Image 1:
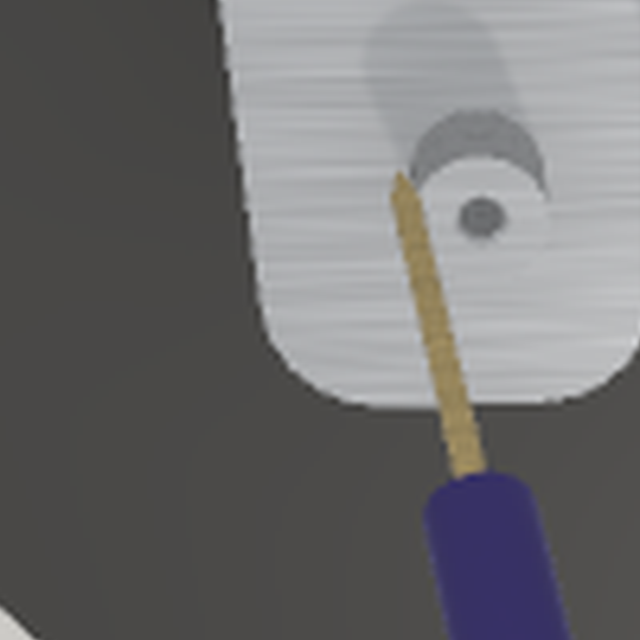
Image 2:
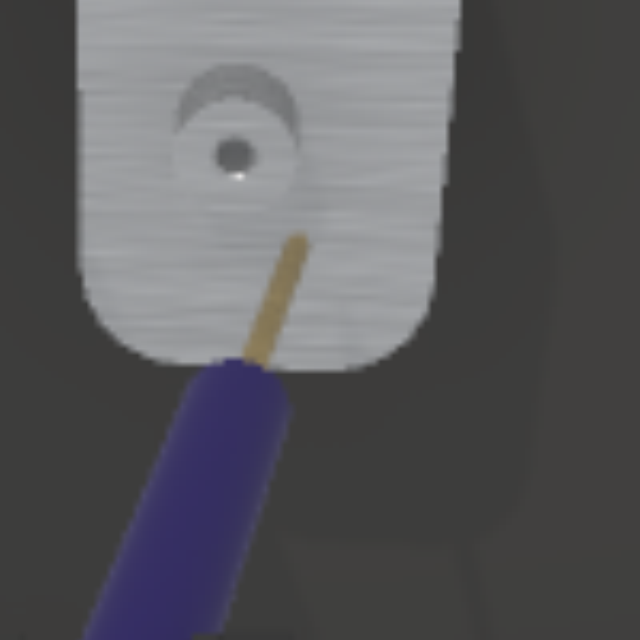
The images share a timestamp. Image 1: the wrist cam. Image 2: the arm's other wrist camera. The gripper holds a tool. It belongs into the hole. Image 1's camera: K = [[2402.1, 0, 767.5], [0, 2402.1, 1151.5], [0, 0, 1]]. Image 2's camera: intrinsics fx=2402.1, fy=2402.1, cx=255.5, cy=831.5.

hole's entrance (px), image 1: [481, 221]
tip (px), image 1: [398, 171]
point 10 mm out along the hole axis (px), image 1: [486, 289]
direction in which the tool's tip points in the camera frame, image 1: [-0.23, -0.84, 0.49]
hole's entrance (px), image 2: [234, 158]
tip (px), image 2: [302, 233]
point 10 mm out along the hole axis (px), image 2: [230, 212]
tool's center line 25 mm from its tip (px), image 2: [261, 341]
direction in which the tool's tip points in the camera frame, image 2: [0.15, -0.56, 0.82]
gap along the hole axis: 2.4 mm
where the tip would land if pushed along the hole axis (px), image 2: [302, 220]
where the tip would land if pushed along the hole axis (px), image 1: [398, 155]
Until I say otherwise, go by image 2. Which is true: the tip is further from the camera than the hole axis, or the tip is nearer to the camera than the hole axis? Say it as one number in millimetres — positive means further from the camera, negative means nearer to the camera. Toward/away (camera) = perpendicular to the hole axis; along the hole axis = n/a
+5.7
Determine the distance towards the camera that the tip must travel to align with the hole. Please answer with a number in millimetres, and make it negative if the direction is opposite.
+5.7
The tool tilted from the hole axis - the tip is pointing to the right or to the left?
right
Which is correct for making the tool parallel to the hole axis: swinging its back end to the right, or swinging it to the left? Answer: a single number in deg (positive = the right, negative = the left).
+7.1
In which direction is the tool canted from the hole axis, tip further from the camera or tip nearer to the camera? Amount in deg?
7.4° further
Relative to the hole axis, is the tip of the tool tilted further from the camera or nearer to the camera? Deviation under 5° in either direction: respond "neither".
further
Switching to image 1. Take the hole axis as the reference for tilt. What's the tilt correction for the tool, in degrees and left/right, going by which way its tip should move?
7.1° right
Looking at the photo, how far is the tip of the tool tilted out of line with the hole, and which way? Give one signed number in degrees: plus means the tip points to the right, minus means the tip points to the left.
-7.1°
